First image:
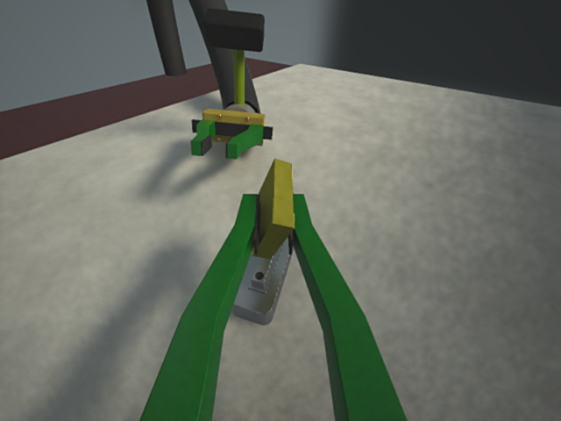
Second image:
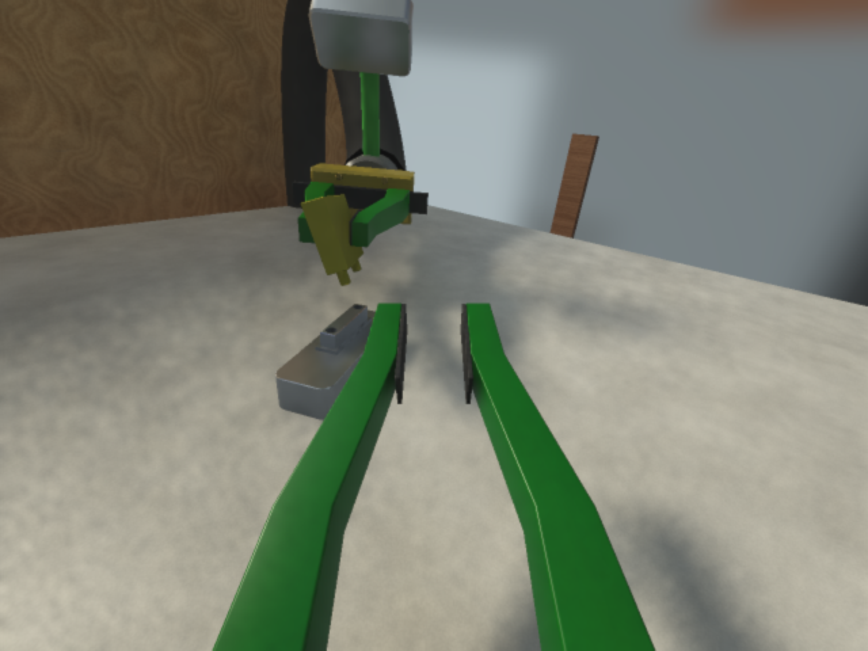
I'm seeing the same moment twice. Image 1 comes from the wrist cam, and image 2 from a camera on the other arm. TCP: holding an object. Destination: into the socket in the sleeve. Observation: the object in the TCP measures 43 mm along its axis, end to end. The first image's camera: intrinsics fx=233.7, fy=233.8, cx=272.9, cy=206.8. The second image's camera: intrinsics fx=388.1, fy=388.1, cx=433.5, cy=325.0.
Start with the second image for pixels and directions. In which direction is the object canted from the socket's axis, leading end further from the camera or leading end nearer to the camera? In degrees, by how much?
nearer, 12°

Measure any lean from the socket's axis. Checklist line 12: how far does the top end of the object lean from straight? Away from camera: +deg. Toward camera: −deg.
12°

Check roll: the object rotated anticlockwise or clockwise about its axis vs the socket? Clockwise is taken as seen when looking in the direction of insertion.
anticlockwise

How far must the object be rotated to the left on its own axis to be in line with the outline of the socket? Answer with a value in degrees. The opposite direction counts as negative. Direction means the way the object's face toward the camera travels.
17

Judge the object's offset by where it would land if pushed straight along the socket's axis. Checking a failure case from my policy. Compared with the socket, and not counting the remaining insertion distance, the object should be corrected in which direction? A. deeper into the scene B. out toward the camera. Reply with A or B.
A

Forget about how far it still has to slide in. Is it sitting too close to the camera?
Yes

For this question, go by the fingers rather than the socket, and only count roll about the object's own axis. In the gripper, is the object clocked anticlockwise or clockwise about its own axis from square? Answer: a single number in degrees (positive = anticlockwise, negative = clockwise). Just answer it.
-1

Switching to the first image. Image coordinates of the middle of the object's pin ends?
(259, 230)

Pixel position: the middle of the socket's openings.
(267, 256)

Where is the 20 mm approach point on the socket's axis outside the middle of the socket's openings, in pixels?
(266, 239)

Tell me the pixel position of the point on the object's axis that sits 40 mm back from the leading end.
(281, 192)

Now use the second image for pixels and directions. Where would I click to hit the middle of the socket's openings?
(345, 317)

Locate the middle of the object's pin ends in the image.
(352, 277)

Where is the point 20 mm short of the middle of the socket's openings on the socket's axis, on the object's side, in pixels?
(344, 286)

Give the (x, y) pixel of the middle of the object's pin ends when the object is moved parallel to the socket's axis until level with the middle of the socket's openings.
(352, 319)

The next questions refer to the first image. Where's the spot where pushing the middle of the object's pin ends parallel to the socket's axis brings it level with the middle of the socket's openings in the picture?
(261, 254)

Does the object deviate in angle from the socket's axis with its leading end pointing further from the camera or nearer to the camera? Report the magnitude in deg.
further, 10°
